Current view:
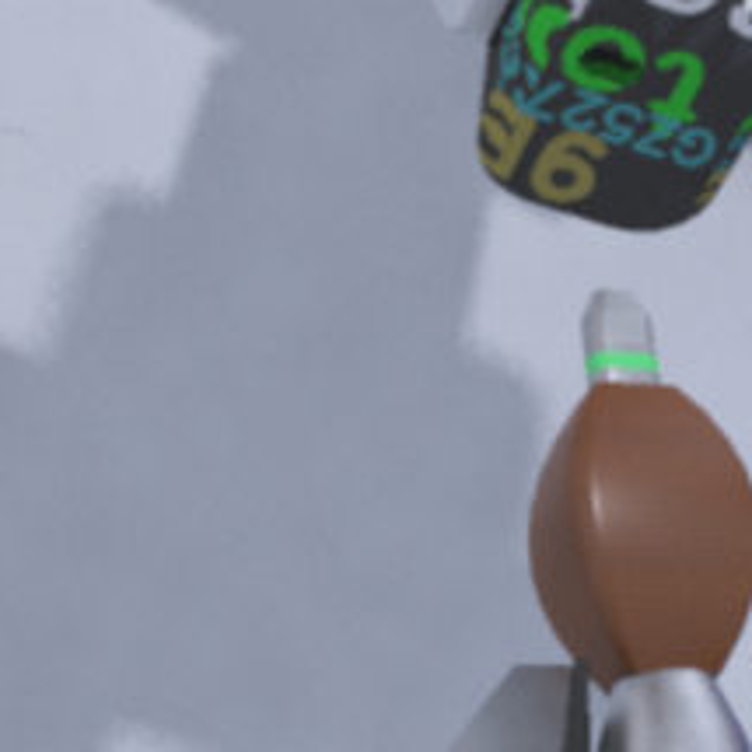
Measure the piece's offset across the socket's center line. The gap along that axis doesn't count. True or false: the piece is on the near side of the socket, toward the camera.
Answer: False

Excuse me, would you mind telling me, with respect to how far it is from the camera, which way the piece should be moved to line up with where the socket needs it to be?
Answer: Nearer the camera

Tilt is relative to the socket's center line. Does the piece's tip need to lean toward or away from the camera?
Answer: It needs to lean away from the camera.

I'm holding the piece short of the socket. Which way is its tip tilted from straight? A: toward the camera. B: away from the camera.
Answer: A

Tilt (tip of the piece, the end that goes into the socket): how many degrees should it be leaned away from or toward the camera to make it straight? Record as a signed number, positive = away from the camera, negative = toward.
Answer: 16°

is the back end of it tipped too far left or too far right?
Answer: right
